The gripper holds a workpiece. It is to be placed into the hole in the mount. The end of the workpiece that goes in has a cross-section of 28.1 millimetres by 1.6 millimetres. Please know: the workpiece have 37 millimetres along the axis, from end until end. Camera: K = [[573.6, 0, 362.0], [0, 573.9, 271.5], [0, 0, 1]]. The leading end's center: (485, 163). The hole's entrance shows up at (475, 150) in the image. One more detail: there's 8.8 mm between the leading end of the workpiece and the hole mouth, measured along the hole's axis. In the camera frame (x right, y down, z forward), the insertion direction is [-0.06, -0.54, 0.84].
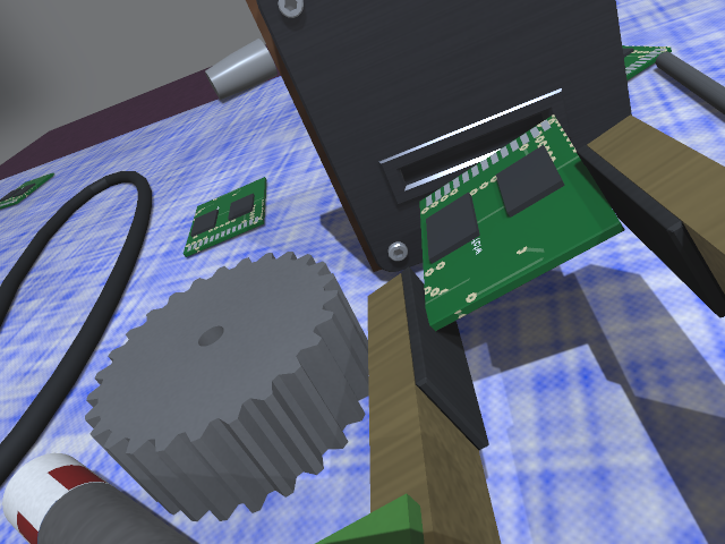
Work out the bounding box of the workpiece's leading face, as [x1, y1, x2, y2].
[419, 113, 557, 206]
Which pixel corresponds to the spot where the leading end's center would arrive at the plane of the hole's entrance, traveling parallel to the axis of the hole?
(474, 146)
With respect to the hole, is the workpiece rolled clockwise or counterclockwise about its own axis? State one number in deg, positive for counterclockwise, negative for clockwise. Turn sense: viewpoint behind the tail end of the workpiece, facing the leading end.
17
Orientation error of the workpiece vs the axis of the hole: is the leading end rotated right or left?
Right
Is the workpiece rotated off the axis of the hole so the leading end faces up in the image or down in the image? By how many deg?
Up, 3°
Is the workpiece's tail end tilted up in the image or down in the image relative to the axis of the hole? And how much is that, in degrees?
Down, 3°
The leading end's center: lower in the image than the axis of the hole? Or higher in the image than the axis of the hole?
Higher
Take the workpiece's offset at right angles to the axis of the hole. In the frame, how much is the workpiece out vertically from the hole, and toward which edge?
1 mm, toward the top edge
